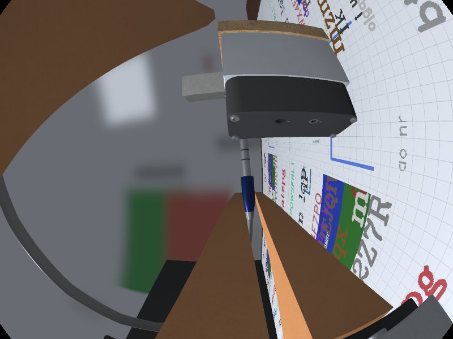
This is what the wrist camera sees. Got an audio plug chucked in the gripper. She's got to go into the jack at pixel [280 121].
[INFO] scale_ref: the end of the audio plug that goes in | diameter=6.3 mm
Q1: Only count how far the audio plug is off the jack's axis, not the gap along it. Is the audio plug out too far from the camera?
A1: Yes

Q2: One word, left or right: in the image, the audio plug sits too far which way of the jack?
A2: left

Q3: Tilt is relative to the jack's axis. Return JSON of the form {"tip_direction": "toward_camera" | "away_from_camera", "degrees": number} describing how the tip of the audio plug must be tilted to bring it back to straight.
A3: {"tip_direction": "away_from_camera", "degrees": 3}

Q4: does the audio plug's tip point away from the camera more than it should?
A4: no
